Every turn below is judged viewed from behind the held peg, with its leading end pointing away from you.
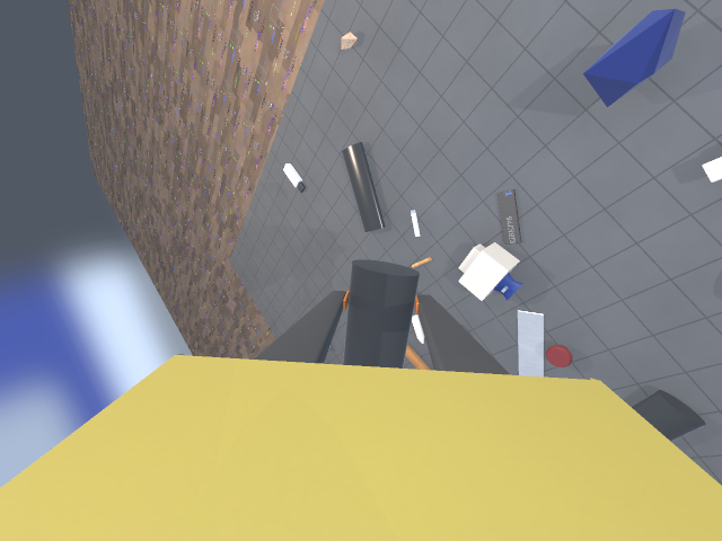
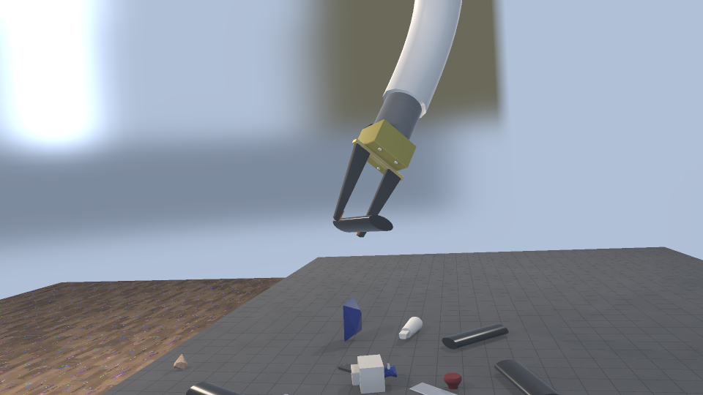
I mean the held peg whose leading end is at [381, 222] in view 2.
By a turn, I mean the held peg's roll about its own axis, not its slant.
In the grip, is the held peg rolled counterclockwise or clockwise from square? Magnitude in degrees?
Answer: clockwise, 11°
